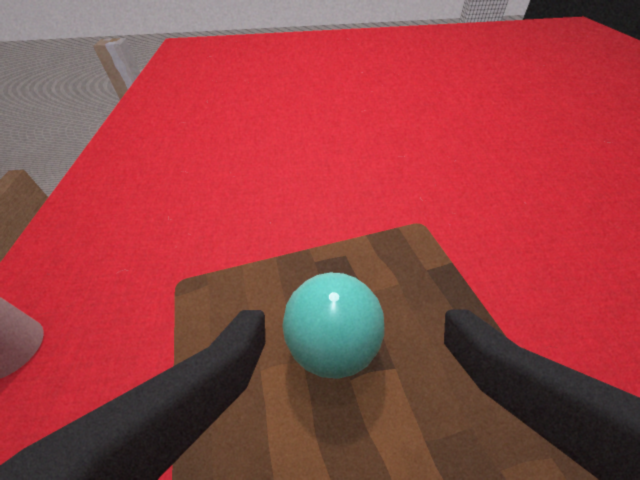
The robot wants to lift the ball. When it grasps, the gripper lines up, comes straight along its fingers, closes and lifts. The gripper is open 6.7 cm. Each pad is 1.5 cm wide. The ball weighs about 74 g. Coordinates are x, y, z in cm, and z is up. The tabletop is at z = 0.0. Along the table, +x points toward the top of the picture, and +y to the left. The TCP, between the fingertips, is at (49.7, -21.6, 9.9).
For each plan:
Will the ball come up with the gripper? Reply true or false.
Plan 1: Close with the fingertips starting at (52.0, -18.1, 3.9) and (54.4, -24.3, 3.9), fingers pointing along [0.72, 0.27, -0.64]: true
